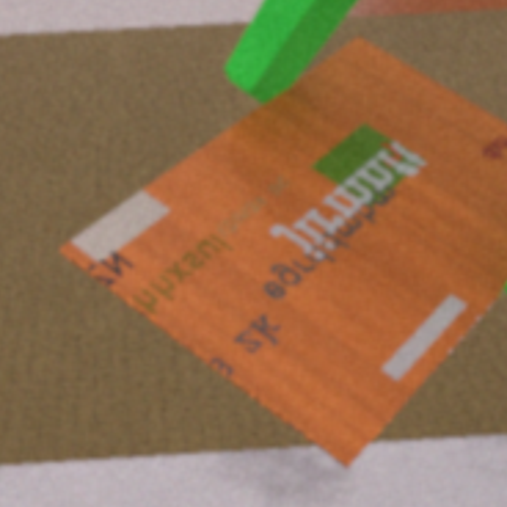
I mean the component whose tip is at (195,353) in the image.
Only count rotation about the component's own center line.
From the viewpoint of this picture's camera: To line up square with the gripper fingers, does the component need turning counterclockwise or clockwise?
clockwise
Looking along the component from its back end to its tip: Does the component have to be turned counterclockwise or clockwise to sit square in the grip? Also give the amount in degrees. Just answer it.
5° counterclockwise
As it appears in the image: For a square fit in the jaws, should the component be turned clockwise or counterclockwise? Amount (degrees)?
5° clockwise
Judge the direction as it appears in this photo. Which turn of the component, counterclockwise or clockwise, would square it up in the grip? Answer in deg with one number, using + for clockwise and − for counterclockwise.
5
